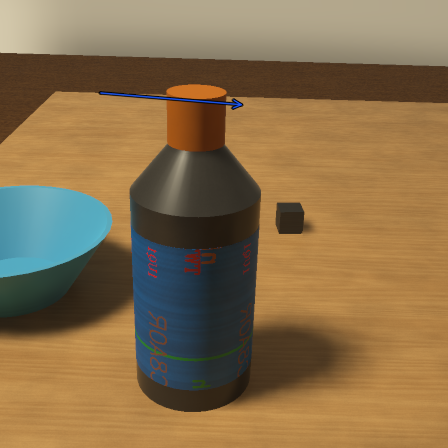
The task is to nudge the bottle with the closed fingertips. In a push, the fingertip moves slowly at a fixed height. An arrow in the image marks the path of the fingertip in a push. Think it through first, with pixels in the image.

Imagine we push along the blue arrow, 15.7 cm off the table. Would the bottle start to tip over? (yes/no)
Center of mass: (194, 272)
Path: (100, 92) to (241, 104)
The push is 15.7 cm up, and the edge of the base is 3.3 cm past the center of mass.
Tipping takes table friction over about 0.2, and most tables have more.
Answer: yes
